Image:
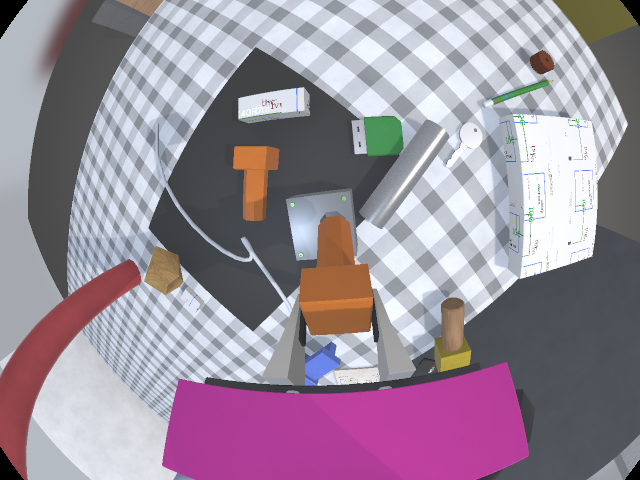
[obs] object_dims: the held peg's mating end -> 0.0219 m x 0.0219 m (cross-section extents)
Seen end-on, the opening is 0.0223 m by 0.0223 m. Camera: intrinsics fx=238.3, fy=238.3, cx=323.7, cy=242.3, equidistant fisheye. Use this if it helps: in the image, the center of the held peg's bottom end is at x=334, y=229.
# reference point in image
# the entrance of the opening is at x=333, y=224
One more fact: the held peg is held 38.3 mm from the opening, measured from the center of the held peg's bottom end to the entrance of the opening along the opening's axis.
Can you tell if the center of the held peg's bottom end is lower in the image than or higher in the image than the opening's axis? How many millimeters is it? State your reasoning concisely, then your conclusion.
Tip at x=334, y=229, opening at x=333, y=224
Gap along the axis ≈ 38.3 mm
Pushed straight in, it lands at x=339, y=218
Its miss has a component of 6.5 px toward the top of the picture
Scale that way ≈ 1.14 px/mm
Offset = 6.5 / 1.14 = 5.7 mm
Final answer: 5.7 mm higher

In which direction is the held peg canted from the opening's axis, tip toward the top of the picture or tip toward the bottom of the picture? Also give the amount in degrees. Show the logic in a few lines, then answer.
Tip at x=334, y=229
50 mm back along its center line: x=337, y=286
If it were straight, that would be at x=323, y=253
The difference has a component of 35.9 px toward the bottom of the picture
At about 1.75 px/mm, that's 35.9 / 1.75 = 20.5 mm
Its back end leans asin(20.5 / 50) = 24° that way, so its tip points toward the top of the picture
Final answer: 24° up

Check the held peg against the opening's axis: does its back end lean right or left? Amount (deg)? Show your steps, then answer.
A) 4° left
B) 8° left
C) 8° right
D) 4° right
Tip at x=334, y=229
50 mm back along its center line: x=337, y=286
If it were straight, that would be at x=323, y=253
The difference has a component of 13.2 px right
At about 1.91 px/mm, that's 13.2 / 1.91 = 6.9 mm
Its back end leans asin(6.9 / 50) = 8° that way, so its tip points left
Final answer: C

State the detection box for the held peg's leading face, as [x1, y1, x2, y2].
[318, 215, 350, 241]

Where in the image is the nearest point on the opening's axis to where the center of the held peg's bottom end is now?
x=326, y=236
